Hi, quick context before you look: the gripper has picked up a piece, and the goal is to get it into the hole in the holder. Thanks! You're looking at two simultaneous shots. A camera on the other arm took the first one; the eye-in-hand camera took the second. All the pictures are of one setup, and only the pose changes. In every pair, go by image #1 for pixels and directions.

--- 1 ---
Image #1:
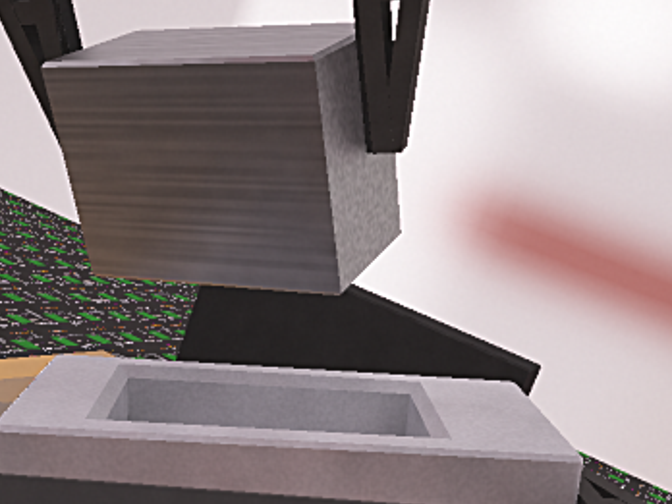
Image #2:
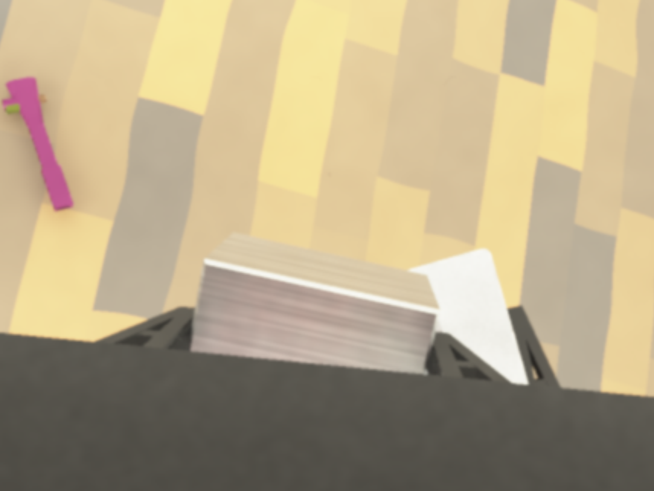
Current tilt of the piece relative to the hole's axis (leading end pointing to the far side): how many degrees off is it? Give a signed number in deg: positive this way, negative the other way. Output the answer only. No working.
13
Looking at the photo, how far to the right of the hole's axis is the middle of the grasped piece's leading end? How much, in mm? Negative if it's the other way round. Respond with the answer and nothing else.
-5
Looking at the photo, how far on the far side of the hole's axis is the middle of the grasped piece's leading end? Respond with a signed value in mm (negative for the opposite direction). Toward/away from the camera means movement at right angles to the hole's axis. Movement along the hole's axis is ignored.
19
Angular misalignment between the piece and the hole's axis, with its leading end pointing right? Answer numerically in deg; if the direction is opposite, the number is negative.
11
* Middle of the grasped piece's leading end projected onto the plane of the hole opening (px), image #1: [243, 367]

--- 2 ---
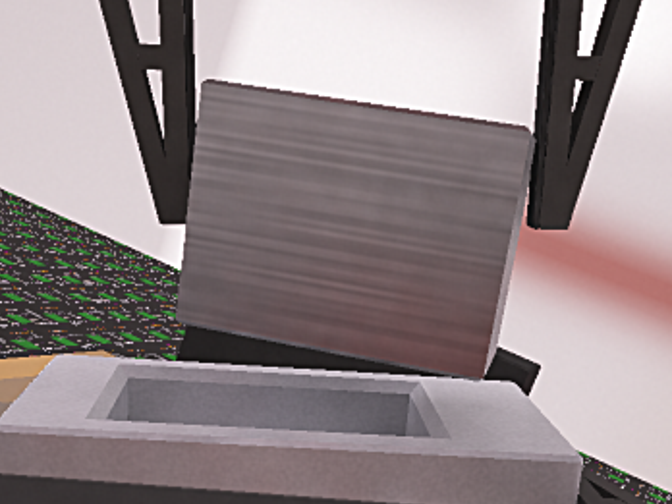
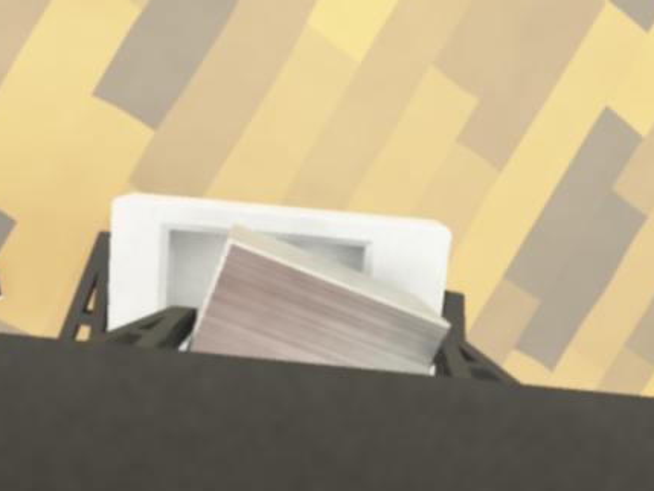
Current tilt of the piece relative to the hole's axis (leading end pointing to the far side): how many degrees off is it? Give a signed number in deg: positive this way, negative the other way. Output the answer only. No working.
-2
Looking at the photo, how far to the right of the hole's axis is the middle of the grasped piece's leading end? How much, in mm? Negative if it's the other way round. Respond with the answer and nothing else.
11
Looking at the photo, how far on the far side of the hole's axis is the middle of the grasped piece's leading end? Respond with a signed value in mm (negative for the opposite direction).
0
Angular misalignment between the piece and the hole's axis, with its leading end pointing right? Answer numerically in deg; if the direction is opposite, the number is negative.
-4
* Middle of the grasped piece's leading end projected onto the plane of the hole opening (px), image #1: [338, 402]

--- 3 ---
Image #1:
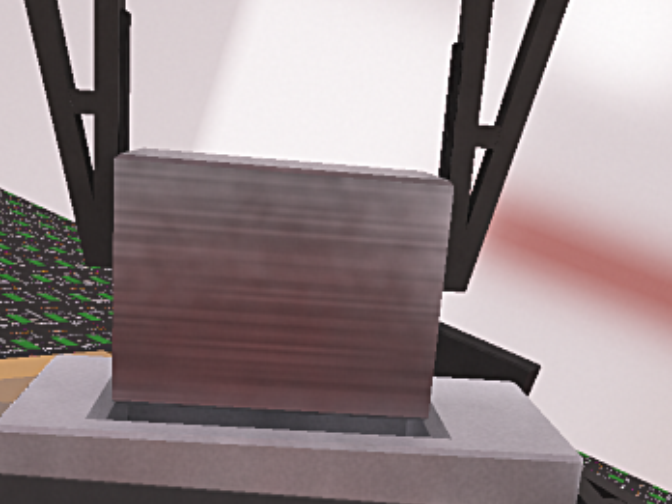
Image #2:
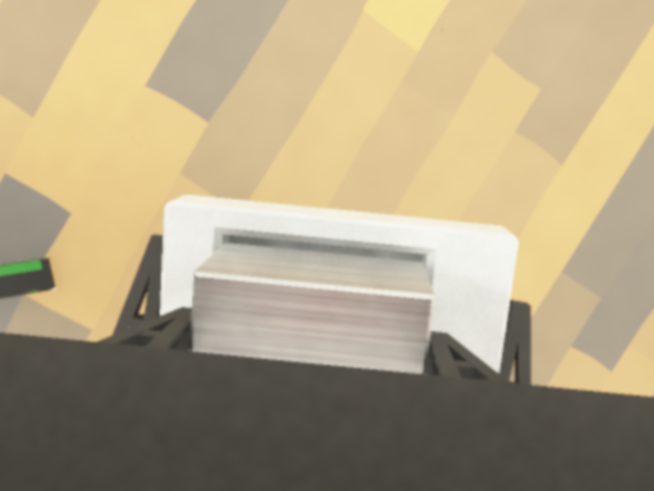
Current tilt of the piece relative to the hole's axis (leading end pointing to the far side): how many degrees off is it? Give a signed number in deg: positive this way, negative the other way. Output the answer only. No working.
0
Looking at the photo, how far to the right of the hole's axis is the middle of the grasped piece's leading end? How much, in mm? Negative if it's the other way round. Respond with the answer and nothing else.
0
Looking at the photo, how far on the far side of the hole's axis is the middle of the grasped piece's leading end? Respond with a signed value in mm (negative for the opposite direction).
0
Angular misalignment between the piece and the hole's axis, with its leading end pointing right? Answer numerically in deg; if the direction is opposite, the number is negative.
0
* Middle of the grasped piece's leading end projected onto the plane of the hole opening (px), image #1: [271, 398]
